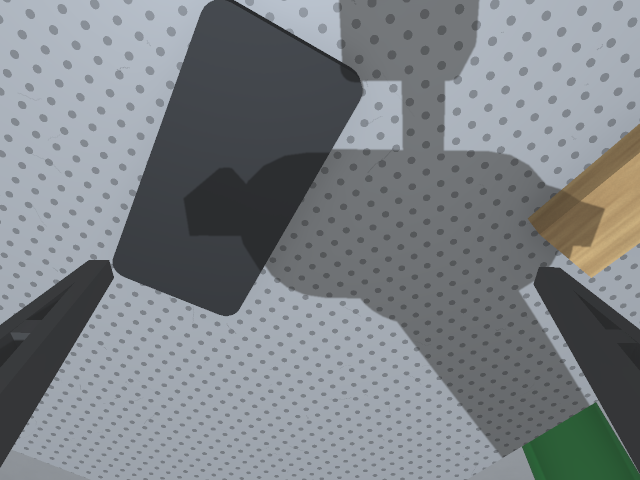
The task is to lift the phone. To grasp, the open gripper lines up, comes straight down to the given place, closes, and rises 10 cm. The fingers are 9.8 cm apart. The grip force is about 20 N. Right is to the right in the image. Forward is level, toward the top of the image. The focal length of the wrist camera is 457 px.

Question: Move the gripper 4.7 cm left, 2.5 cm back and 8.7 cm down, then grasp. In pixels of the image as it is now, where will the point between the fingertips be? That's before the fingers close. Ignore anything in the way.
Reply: [214, 199]

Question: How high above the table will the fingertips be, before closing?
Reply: 1.8 cm

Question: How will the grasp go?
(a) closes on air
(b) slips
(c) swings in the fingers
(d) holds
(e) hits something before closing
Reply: a
